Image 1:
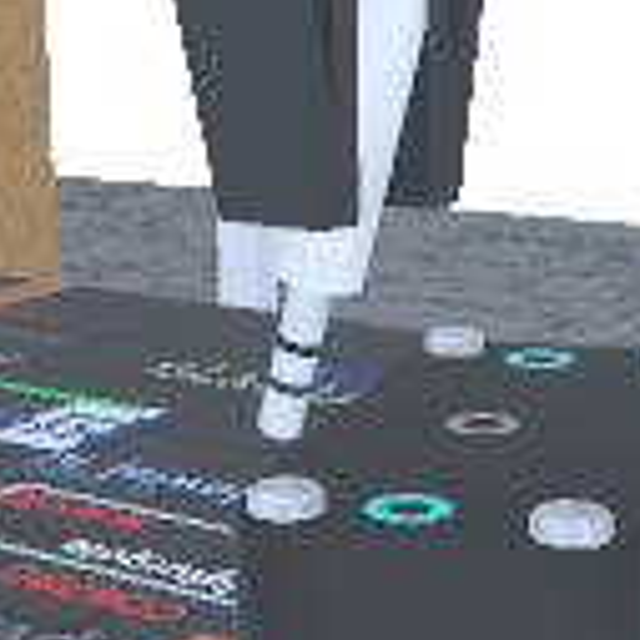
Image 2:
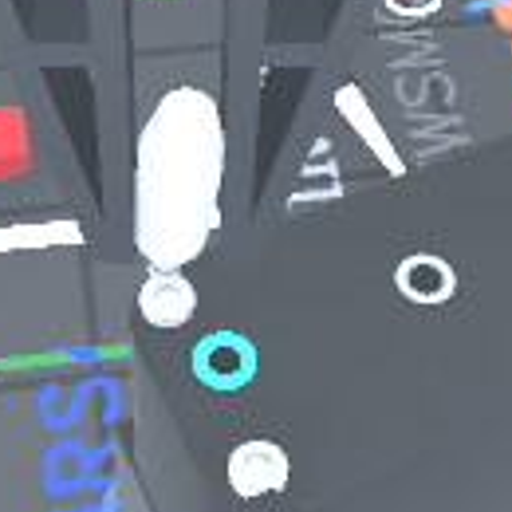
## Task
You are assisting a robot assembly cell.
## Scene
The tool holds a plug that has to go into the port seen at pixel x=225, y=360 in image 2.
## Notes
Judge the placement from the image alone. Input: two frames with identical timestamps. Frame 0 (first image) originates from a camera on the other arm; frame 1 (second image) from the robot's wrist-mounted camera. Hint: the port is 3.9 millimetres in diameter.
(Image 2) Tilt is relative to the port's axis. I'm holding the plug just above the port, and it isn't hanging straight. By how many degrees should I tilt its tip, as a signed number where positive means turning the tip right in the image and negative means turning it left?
4°
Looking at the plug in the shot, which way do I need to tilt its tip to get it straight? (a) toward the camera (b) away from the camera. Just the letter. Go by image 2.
a
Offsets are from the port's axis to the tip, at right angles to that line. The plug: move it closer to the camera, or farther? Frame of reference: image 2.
Closer
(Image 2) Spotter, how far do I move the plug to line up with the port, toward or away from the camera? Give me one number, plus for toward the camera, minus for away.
+7.7 mm
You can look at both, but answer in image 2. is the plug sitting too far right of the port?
no
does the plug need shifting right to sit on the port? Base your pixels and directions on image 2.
yes
